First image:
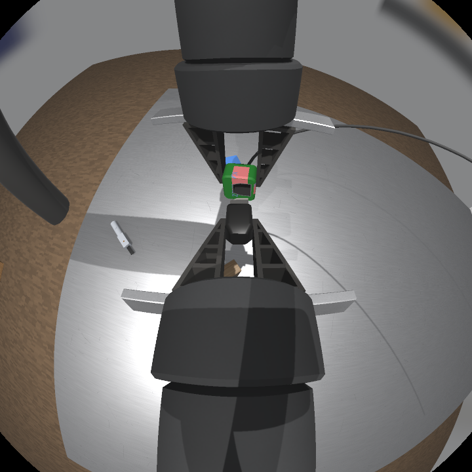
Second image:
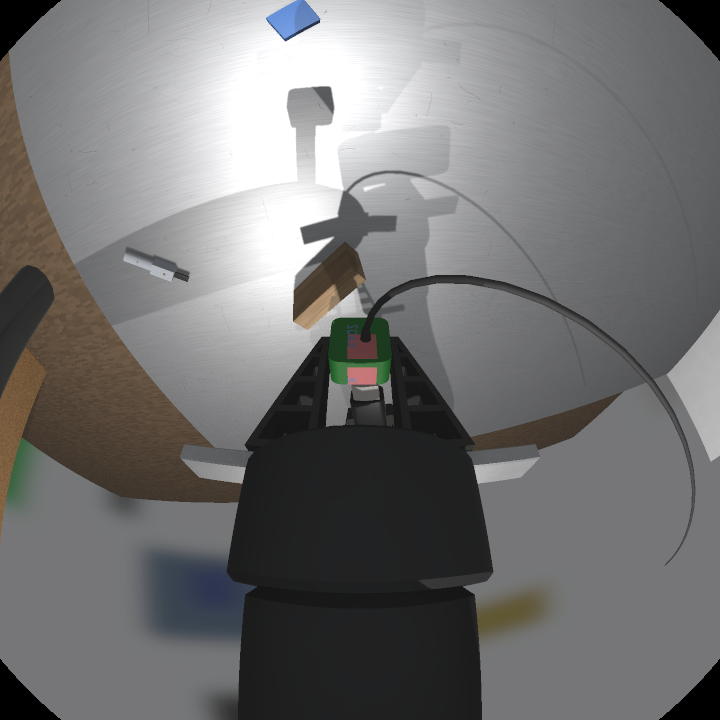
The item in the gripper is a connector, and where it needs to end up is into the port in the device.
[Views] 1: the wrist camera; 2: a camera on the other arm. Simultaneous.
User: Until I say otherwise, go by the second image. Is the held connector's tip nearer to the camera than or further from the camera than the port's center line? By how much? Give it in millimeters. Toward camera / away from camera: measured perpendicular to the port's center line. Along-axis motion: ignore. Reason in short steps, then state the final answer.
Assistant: The second image: tip at [364, 379], port at [365, 363]
The first image: tip at [239, 205], port at [241, 189]
Let g be the gap along the axis, d the offset away from the second image's camera, and s the offset to the right in the second image
s ≈ -0.2 mm
In the second image it looks 8.9 mm out along the axis: 0.68 g - 0.73 d = 8.9
In the first image it looks 12.6 mm out along the axis: 0.76 g + 0.64 d - 0.1 s = 12.6
Solving: g = 15.0 mm, d = 1.8 mm
Final answer: Further, 1.8 mm
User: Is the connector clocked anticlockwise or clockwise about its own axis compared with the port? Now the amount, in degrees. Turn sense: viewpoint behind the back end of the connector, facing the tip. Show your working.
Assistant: Across its tip, its midline runs from [351, 381] to [377, 378]
Matched to the port, that would run from [351, 381] to [377, 378]
So it's rolled about 0°
Final answer: 0°
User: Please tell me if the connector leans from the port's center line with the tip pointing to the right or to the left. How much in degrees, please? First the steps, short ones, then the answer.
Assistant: Tip at [364, 379]
20 mm back along its center line: [369, 409]
If it were straight, that would be at [364, 401]
The difference has a component of 5.2 px to the right
At about 1.74 px/mm, that's 5.2 / 1.74 = 3.0 mm
Its back end leans asin(3.0 / 20) = 9° that way, so its tip points to the left
Final answer: Left, 9°
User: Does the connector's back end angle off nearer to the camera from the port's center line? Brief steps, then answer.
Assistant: Tip at [364, 379]
20 mm back along its center line: [369, 409]
If it were straight, that would be at [364, 401]
The difference has a component of 9.3 px nearer to the camera
At about 1.43 px/mm, that's 9.3 / 1.43 = 6.5 mm
Its back end leans asin(6.5 / 20) = 19° that way, so its tip points further from the camera
Final answer: Yes
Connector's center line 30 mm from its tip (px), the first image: [239, 230]
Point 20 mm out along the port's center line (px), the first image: [238, 209]
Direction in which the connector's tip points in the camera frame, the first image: [0.01, -0.69, 0.72]
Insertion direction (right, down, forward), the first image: [0.15, -0.88, 0.44]
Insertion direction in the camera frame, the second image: [0.00, -0.69, -0.72]
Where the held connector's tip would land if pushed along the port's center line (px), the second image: [364, 360]
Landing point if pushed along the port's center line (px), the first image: [241, 191]
